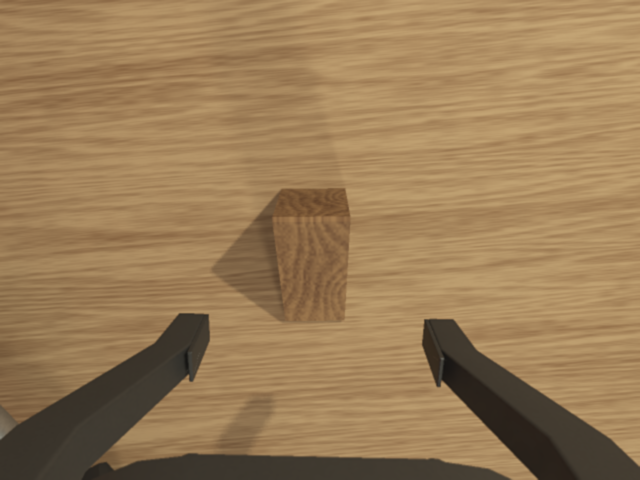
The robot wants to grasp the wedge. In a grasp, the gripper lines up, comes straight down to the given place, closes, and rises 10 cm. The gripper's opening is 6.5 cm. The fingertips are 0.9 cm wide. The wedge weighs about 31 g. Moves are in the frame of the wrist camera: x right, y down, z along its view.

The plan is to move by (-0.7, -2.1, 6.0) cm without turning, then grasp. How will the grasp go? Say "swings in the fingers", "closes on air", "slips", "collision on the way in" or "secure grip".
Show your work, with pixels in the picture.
Open fingertips: (224, 252) and (378, 255)
Their height above the table: 3.2 cm
Way in: clear.
The fingers overlap it by 0.6 cm from their tips.
Width at the pads: 2.9 cm
Once gripped, the pads press on it head-on.
Weight: about 31 g
Center of mass: (313, 248), 0.3 cm horizontally from the middle of where it's gripped
The pads can hold that.
Answer: secure grip
